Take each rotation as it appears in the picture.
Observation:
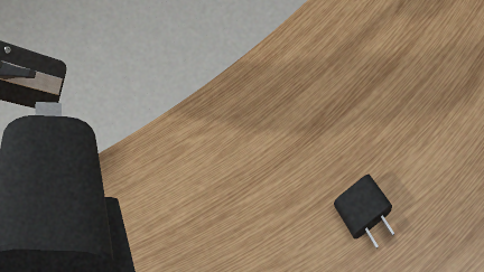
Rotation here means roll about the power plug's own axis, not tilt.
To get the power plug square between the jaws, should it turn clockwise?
No
